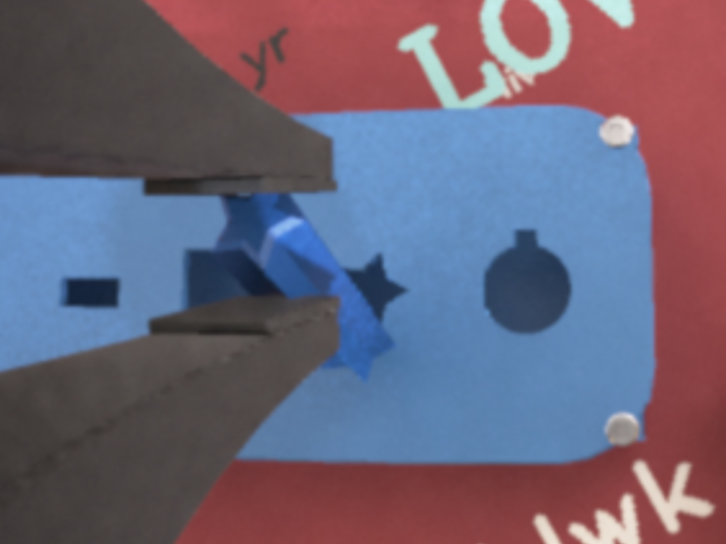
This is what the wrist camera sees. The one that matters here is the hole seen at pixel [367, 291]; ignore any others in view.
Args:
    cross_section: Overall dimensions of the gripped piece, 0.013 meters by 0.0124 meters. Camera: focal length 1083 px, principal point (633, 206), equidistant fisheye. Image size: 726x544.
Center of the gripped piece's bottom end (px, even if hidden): (358, 347)
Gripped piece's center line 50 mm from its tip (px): (255, 223)
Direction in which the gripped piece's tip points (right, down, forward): [0.03, 0.43, 0.90]
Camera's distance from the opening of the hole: 18.7 cm
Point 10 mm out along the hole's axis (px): (352, 284)
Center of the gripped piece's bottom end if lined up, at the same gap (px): (361, 288)
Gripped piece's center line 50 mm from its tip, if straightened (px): (251, 322)
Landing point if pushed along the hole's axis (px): (364, 349)

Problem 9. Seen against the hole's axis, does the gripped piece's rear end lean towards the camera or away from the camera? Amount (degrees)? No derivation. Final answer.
Away, 5°

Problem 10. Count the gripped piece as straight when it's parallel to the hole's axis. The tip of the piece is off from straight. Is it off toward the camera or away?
toward

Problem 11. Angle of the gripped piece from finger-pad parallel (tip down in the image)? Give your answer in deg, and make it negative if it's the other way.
+26

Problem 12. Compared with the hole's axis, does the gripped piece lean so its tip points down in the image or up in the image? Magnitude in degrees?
Down, 14°

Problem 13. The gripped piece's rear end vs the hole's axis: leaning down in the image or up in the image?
Up
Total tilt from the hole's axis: 15°
